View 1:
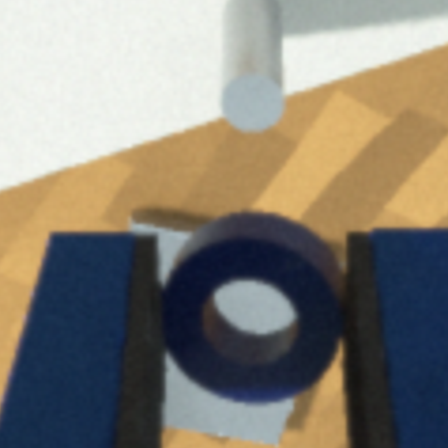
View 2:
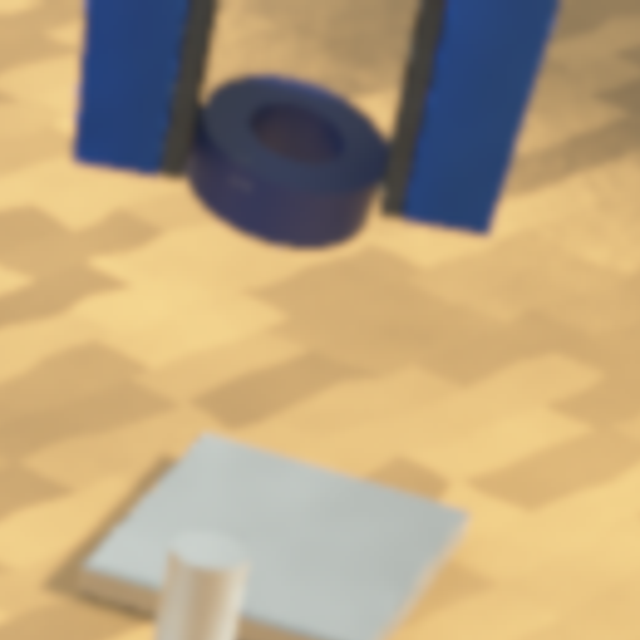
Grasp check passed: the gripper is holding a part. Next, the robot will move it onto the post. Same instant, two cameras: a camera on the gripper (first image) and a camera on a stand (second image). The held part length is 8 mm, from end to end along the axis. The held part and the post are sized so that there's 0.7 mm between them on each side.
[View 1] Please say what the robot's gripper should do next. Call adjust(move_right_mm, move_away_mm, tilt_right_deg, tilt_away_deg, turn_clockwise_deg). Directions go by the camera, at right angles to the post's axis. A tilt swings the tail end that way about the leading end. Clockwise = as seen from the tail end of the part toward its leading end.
adjust(-0.4, 0.4, 8, 11, 0)
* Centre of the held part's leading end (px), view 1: [258, 293]
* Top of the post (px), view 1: [252, 103]
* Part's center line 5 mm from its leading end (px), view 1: [252, 313]
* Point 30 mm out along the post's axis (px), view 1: [254, 227]
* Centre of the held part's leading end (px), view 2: [275, 191]
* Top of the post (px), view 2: [210, 550]
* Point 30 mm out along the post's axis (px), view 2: [257, 308]
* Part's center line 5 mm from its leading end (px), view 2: [289, 153]
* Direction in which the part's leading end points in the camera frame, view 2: [-0.22, 0.63, 0.75]
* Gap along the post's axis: 43.6 mm
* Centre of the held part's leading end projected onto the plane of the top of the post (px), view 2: [206, 551]
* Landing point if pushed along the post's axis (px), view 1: [255, 100]
